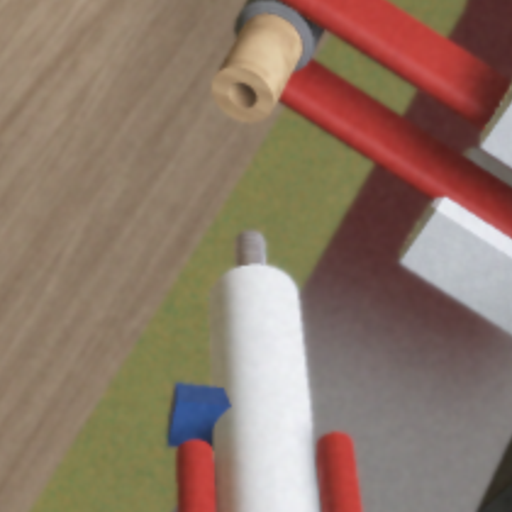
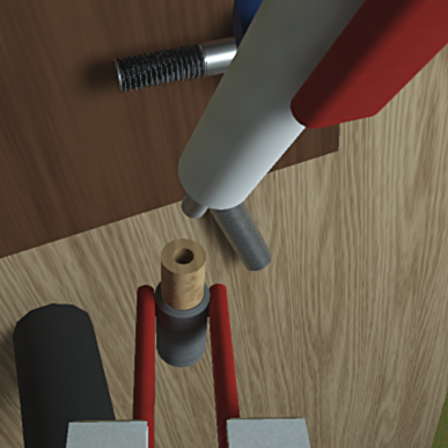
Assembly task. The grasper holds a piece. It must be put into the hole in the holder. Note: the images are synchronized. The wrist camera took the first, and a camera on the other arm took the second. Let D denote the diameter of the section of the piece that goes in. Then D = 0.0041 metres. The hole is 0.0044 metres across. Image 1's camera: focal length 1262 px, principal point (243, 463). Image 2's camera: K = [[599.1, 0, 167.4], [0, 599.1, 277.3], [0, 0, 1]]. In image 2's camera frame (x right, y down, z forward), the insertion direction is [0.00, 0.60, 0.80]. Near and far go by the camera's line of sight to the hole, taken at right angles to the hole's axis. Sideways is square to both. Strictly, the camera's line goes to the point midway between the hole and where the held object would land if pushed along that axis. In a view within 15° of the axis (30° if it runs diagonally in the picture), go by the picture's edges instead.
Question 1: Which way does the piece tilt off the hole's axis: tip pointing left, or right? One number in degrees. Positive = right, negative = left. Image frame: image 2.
-15
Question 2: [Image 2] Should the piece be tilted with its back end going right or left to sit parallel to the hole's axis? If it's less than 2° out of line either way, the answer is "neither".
left
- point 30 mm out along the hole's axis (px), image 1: (165, 236)
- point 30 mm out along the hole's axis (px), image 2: (186, 142)
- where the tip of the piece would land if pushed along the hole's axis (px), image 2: (188, 295)
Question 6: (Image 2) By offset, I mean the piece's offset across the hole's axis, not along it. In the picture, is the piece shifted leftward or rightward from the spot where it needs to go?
It's shifted rightward.
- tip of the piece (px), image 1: (248, 241)
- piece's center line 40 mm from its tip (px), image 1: (265, 465)
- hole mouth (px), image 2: (183, 256)
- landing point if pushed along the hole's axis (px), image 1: (306, 124)
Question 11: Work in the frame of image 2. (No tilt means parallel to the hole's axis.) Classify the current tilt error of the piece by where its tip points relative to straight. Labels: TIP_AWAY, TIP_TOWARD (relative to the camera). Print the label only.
TIP_AWAY
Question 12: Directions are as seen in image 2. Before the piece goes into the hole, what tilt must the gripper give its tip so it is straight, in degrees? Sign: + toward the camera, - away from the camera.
+18°
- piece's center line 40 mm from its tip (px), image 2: (302, 44)
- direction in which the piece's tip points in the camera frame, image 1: [-0.04, -0.74, 0.67]
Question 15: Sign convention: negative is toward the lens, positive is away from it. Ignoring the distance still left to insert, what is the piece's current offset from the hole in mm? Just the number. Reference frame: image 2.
-9.9
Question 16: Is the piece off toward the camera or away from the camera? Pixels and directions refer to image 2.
toward the camera
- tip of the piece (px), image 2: (192, 207)
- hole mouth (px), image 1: (242, 95)
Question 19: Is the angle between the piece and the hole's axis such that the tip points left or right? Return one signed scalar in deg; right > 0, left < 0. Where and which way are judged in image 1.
-18
